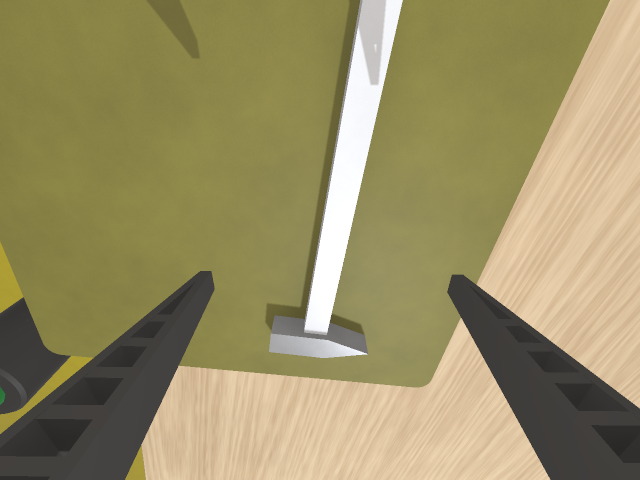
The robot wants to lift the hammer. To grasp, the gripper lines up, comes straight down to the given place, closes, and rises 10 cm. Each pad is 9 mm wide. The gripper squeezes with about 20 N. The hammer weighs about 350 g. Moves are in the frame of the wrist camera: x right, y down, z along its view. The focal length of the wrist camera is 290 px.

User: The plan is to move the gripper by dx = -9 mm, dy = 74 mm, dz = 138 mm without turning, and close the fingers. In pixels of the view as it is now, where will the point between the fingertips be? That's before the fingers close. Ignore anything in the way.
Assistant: (315, 343)

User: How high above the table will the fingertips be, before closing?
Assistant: 28 mm

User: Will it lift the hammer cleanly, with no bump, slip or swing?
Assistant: No.
